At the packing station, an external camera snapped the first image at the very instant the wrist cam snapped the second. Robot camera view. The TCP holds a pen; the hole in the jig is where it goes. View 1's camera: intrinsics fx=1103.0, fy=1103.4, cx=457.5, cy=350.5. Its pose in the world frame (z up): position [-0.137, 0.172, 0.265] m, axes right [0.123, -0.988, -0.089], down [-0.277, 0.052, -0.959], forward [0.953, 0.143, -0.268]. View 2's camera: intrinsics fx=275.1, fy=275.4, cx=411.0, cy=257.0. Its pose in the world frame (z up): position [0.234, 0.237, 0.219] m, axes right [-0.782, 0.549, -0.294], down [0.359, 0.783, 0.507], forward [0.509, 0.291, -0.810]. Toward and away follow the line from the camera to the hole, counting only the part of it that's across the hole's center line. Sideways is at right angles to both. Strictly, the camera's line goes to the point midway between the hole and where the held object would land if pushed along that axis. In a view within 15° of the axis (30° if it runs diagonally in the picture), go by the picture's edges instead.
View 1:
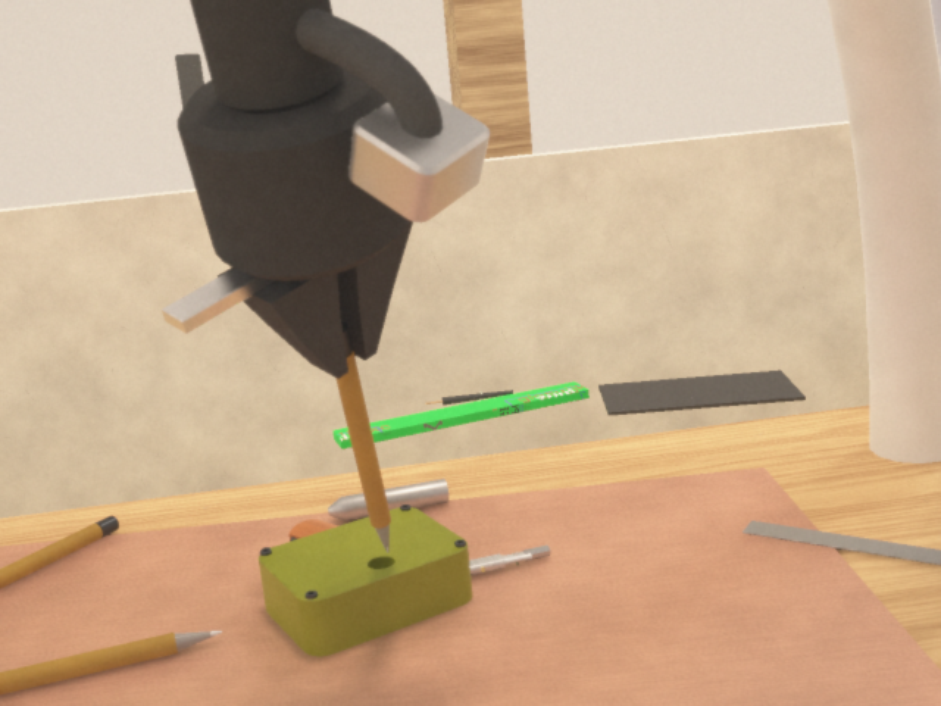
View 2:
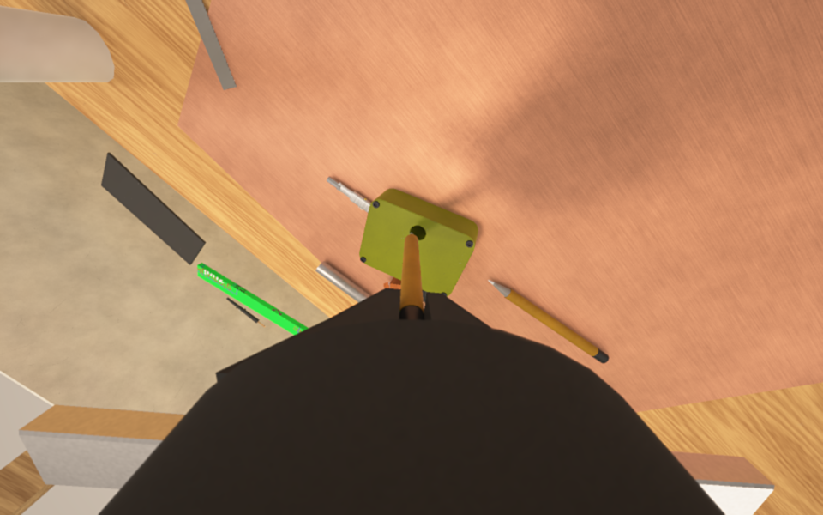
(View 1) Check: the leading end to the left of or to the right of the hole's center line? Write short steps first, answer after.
Leading end at x=388, y=552, hole at x=381, y=562
Gap along the axis ≈ 3.6 mm
Pushed straight in, it lands at x=389, y=559
Its miss has a component of 8.2 px to the right
Scale that way ≈ 2.08 px/mm
Offset = 8.2 / 2.08 = 3.9 mm
Final answer: Right
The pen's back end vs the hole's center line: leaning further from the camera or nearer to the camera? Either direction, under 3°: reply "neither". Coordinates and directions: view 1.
Nearer
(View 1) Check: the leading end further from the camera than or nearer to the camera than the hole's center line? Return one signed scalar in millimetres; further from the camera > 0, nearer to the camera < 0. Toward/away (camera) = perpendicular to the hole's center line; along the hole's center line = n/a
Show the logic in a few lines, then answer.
View 1: leading end at x=388, y=552, hole at x=381, y=562
View 2: leading end at x=411, y=233, hole at x=417, y=233
Let g be the gap along the axis, d the offset away from view 1's camera, and s the offset to the right in view 1
s ≈ 3.9 mm
In view 1 it looks 4.1 mm out along the axis: 0.9 g + 0.44 d = 4.1
In view 2 it looks 2.7 mm out along the axis: 0.51 g + 0.83 d - 0.2 s = 2.7
Solving: g = 3.6 mm, d = 2.0 mm
Final answer: 2.0
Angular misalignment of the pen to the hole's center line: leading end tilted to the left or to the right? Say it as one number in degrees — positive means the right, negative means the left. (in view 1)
5
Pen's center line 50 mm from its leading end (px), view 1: x=370, y=476
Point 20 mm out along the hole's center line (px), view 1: x=376, y=524
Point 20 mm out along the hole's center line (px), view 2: x=410, y=244
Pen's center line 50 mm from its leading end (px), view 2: x=411, y=254
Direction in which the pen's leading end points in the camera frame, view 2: [0.00, -0.34, 0.94]
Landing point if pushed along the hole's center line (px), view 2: x=412, y=231
